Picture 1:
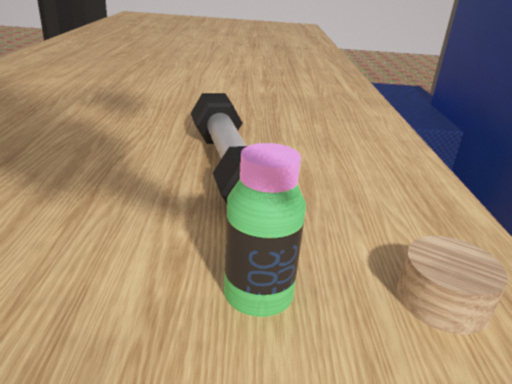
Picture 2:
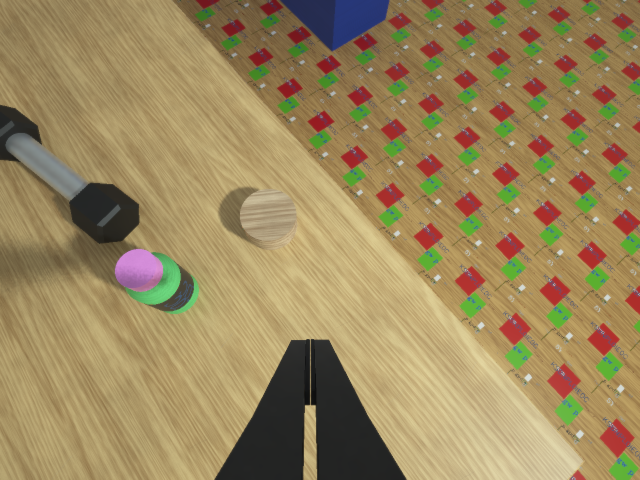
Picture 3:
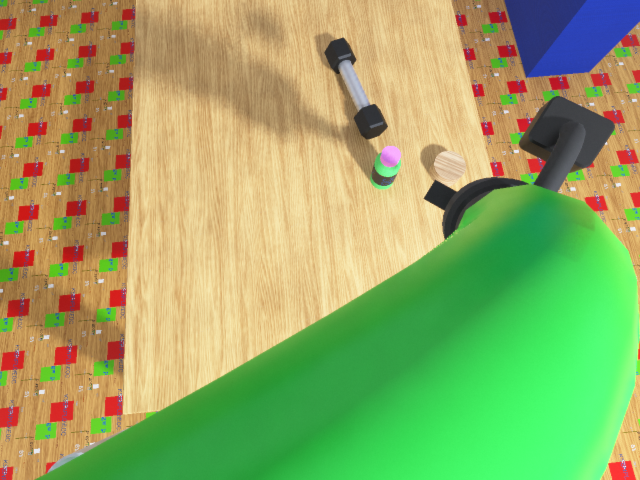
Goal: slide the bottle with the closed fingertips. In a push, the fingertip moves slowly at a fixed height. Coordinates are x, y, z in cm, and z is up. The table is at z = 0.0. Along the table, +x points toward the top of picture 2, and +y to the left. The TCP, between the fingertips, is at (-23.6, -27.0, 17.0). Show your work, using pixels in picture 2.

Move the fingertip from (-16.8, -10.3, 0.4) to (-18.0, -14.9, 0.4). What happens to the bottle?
Center of mass: (161, 283)
Path: (126, 278) to (175, 291)
The push is 0.4 cm up, and the edge of the base is 2.0 cm past the center of mass.
Tipping takes table friction over about 5.0, and most tables have less.
Answer: It slides along, and stays upright.
